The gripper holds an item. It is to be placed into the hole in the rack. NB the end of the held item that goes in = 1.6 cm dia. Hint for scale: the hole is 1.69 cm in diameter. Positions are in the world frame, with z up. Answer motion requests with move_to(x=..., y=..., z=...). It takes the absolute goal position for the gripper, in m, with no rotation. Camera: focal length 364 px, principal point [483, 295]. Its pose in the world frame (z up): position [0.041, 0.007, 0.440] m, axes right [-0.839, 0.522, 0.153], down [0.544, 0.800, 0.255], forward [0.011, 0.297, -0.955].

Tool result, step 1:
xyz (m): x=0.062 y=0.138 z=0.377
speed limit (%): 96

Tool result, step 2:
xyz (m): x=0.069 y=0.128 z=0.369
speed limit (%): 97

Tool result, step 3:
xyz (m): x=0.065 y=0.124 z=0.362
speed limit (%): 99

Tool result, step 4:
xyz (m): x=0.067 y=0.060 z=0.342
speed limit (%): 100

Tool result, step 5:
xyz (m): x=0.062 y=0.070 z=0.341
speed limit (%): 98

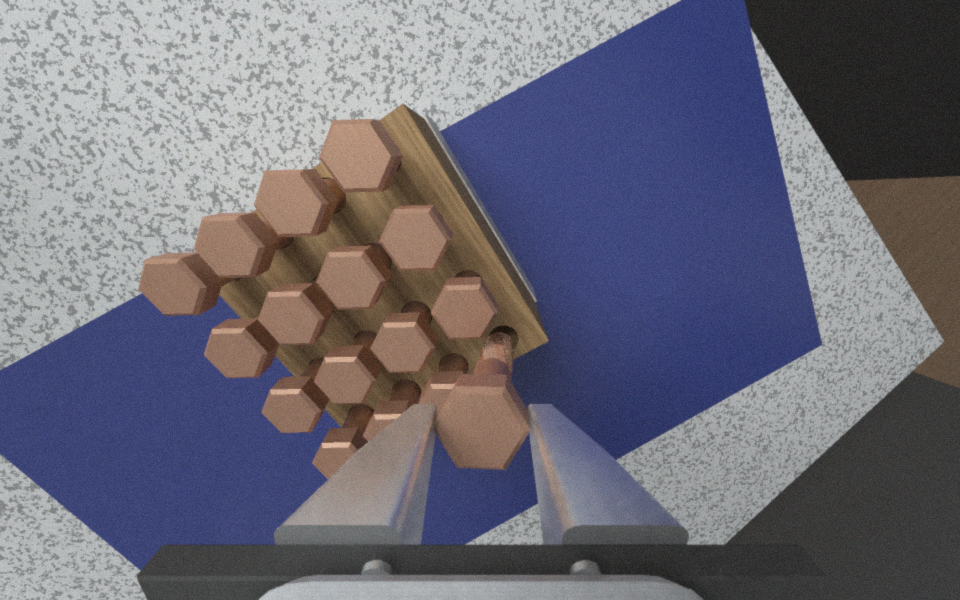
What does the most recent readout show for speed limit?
98%
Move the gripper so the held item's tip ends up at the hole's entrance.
move_to(x=0.058, y=0.069, z=0.340)
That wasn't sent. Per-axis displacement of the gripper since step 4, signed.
x=-0.005 y=0.010 z=-0.001
